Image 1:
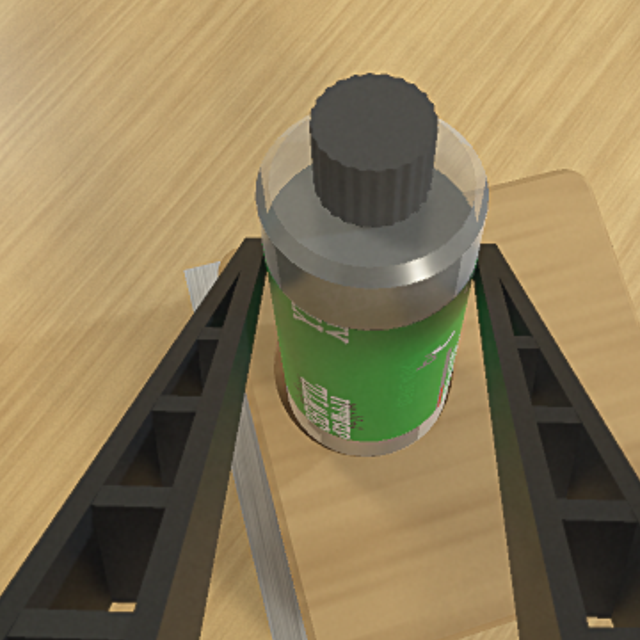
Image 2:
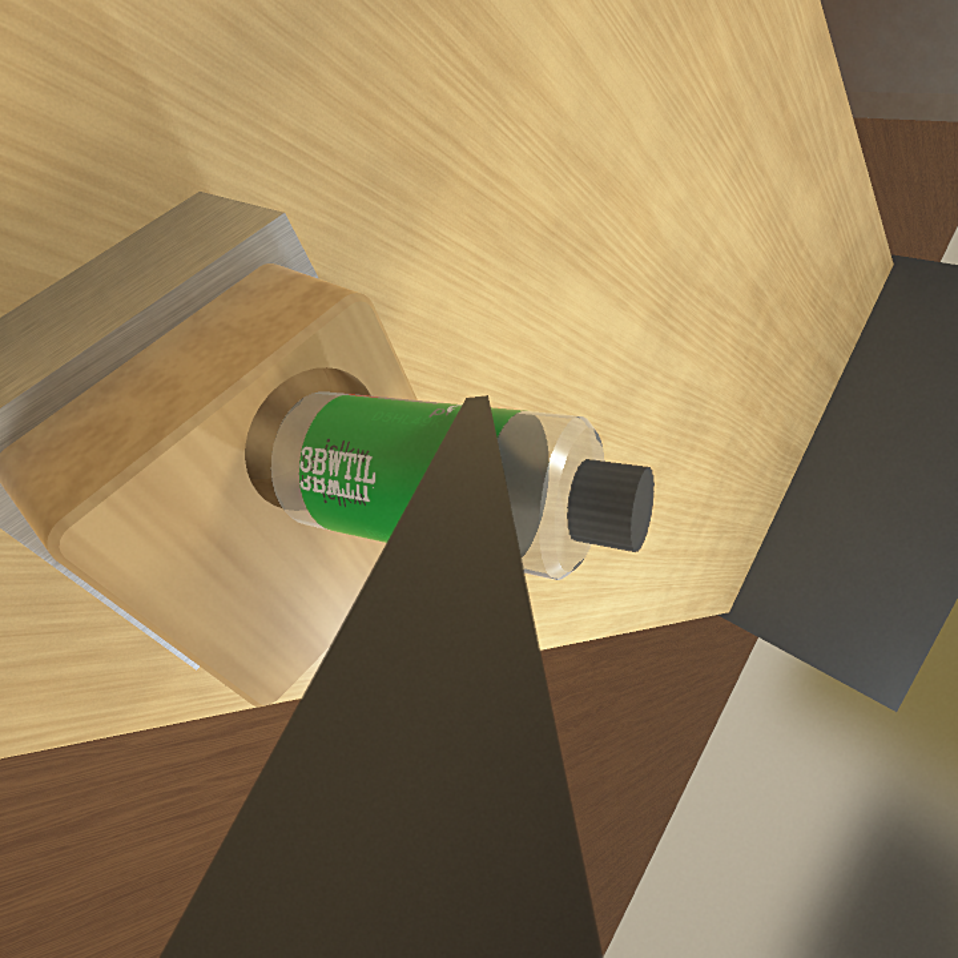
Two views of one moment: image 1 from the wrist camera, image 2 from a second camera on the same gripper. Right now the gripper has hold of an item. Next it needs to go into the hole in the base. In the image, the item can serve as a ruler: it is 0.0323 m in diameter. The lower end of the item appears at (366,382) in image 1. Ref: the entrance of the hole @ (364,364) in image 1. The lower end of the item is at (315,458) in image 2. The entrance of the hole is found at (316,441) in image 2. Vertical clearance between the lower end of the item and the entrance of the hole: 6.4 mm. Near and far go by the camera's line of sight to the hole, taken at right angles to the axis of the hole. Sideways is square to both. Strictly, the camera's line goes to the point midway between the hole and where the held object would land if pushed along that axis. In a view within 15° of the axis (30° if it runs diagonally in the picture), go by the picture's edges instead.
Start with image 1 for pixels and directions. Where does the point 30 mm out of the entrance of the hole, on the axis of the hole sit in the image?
(382,343)
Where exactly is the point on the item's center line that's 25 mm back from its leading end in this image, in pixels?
(368,325)
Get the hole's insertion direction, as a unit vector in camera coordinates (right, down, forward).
[-0.11, 0.25, 0.96]
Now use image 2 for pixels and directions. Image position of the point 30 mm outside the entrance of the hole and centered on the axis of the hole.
(390,487)
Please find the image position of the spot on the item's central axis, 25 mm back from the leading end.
(400,471)
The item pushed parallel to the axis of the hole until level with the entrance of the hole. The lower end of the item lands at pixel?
(300,448)
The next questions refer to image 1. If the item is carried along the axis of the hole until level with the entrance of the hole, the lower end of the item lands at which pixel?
(363,386)
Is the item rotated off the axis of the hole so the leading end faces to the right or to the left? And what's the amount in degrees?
Right, 5°
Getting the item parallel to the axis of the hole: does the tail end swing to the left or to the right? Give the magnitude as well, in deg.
Right, 5°
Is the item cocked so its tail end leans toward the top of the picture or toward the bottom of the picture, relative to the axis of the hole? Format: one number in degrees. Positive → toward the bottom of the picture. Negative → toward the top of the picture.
-18
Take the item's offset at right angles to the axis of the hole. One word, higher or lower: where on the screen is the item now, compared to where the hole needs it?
lower
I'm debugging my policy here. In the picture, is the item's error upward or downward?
Downward
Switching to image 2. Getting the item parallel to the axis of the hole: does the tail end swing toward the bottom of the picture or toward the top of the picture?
Down
